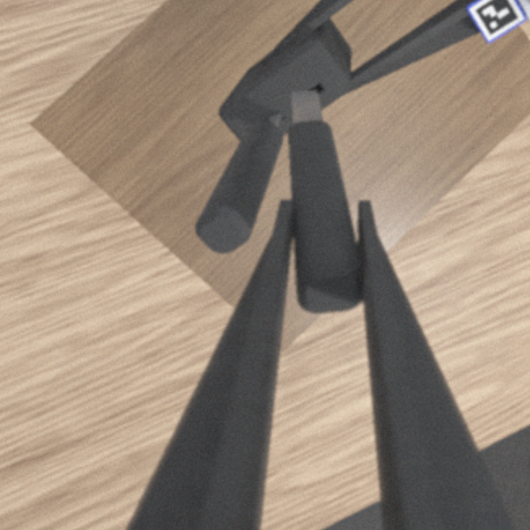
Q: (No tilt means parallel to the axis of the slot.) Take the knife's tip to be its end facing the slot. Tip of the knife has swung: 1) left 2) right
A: 1
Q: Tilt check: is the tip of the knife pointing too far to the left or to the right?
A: left
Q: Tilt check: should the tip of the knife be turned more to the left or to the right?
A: right
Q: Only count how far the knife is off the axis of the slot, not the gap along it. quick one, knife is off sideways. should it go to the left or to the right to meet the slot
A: to the right
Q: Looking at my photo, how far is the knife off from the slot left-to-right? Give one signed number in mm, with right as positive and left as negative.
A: -2.7 mm
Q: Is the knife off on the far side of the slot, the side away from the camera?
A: No
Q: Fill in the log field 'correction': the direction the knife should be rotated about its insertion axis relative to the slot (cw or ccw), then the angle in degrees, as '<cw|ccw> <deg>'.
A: ccw 34
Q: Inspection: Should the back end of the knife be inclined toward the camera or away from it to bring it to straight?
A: The back end should be inclined 2° toward the camera.
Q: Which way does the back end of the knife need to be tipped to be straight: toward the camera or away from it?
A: The back end needs to be tipped toward the camera.
